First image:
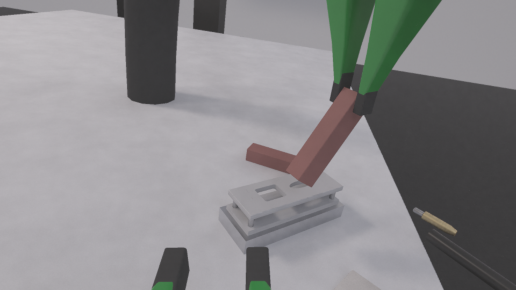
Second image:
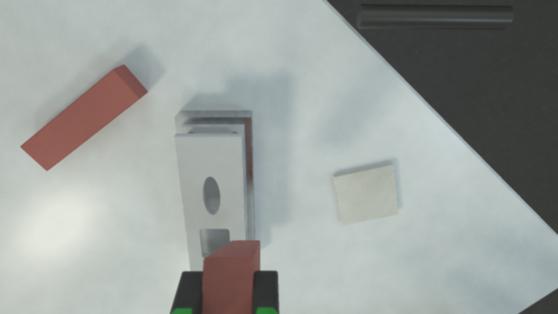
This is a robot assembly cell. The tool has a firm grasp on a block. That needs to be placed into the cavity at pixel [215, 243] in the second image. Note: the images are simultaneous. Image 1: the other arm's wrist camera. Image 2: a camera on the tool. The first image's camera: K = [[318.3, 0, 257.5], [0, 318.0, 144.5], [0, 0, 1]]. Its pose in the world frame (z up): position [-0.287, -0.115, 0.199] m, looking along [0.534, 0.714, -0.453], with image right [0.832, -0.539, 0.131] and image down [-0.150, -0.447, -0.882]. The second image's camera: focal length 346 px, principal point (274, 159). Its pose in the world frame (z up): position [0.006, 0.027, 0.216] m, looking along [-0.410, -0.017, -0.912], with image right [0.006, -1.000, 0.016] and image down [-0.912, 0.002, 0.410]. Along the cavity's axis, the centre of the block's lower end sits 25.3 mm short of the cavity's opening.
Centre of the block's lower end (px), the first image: (298, 179)
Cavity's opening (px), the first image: (270, 192)
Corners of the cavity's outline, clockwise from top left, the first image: (254, 189), (275, 183), (287, 195), (265, 201)
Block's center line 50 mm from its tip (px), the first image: (334, 128)
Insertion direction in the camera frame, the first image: [-0.13, 0.88, 0.45]
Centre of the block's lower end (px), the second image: (245, 259)
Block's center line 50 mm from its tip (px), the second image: (236, 274)
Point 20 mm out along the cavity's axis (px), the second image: (210, 265)
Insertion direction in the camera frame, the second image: [-0.02, -0.41, 0.91]
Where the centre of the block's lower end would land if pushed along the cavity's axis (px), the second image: (248, 232)
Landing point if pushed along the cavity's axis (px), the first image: (293, 203)
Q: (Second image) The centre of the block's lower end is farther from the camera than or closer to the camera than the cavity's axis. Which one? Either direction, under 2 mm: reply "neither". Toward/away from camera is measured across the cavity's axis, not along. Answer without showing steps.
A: Closer
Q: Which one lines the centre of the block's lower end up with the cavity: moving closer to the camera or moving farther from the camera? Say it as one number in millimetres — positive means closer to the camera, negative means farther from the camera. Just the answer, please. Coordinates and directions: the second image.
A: -12.3
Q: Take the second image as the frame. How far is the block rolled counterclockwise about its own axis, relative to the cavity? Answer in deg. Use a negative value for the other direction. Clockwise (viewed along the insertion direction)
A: 0.0
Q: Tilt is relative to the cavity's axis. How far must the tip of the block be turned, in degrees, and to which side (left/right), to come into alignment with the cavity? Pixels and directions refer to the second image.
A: 5.9 degrees, left
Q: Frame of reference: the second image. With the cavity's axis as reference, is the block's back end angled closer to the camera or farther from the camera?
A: Closer
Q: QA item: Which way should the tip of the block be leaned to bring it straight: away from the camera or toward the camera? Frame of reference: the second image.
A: The tip should be leaned 32.9° toward the camera.
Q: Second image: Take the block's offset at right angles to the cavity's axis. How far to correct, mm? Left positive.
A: 19.2 mm
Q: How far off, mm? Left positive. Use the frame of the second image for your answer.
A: -19.2 mm
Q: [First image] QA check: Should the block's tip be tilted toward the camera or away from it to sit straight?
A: The tip should be tilted 24.7° away from the camera.
